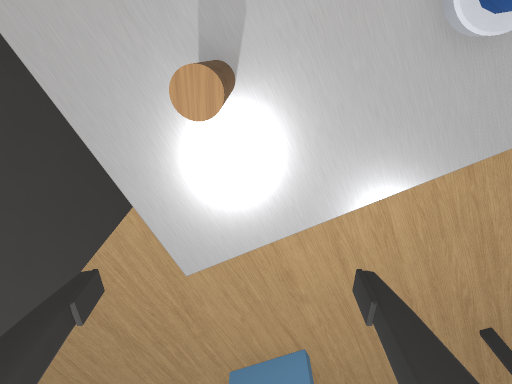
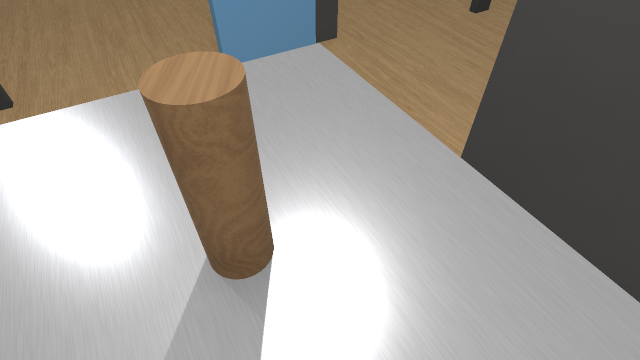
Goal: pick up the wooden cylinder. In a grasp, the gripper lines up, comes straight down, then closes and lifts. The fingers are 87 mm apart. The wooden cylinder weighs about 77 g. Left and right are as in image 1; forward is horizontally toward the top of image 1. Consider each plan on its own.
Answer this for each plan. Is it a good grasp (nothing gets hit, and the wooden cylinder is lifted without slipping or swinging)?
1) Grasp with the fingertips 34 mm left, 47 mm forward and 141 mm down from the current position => Yes
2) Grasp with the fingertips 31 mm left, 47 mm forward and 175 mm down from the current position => Yes
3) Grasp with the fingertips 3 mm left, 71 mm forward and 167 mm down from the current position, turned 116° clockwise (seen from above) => No
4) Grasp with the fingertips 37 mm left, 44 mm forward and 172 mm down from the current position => Yes
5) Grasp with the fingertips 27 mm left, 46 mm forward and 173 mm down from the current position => Yes
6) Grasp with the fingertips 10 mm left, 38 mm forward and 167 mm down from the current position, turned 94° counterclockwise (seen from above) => No
